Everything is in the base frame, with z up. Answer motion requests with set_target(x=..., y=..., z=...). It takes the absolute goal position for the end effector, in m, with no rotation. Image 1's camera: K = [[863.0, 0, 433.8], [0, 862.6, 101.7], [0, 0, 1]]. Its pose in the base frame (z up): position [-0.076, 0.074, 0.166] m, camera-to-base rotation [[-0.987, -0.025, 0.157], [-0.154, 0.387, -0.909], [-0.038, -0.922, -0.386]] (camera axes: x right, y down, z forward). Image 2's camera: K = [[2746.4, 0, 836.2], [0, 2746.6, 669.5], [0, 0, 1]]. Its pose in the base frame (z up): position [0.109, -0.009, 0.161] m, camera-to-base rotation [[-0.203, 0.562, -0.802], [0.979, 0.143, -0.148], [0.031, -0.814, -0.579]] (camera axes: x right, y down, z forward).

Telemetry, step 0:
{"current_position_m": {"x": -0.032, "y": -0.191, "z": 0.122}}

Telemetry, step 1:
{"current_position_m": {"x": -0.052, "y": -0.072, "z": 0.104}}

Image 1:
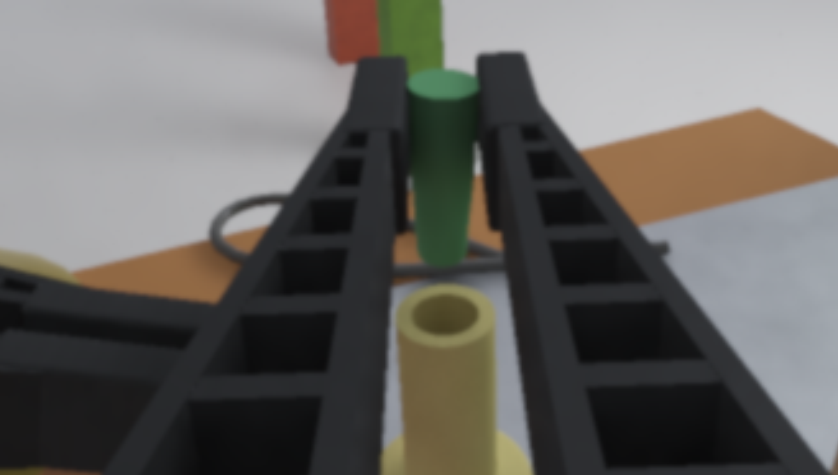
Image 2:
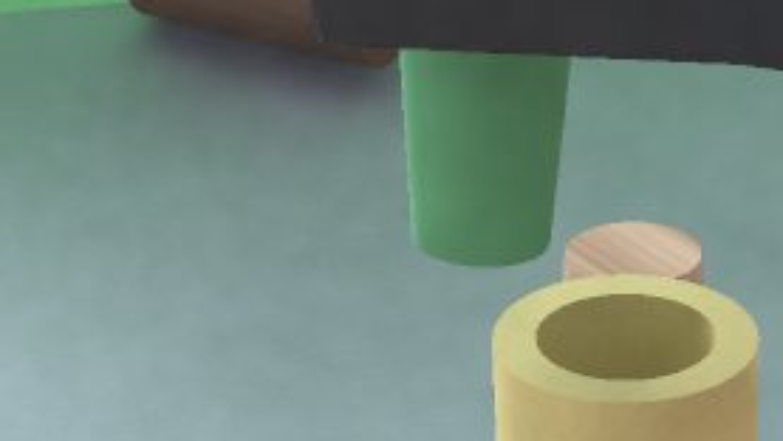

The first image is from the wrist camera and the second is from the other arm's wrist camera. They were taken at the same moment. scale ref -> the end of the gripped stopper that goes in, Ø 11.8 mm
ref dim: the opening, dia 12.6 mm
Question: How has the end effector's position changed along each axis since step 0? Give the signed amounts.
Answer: {"x": -0.020, "y": 0.119, "z": -0.018}
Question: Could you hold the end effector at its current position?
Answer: set_target(x=-0.052, y=-0.072, z=0.104)
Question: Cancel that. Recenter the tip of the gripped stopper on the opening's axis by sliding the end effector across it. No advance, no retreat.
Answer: set_target(x=-0.054, y=-0.062, z=0.104)
